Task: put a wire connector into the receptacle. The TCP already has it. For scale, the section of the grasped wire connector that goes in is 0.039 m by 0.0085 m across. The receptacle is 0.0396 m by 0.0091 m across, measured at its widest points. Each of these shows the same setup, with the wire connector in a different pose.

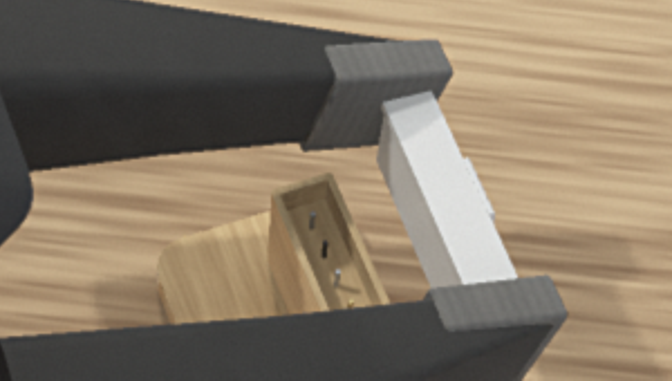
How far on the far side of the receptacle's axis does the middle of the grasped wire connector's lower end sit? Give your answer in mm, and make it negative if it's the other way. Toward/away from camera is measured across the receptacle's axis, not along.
8.8
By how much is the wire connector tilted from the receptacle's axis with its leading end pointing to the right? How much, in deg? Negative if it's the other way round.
-1
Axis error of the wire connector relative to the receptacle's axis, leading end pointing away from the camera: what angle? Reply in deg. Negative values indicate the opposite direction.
-3
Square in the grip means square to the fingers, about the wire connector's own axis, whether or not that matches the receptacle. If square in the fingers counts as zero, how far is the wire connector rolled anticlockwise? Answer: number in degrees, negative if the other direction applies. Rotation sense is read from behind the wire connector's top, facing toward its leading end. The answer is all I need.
0

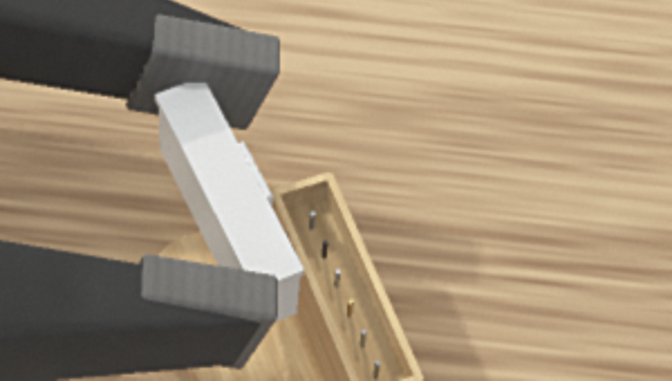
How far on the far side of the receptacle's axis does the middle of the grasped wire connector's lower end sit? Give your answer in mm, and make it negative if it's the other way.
7.0
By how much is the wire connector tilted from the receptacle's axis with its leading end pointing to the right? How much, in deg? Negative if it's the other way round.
0
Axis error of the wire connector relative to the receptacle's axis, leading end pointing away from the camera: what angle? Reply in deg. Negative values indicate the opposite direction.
0
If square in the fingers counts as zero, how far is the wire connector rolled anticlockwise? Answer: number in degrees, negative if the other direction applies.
26
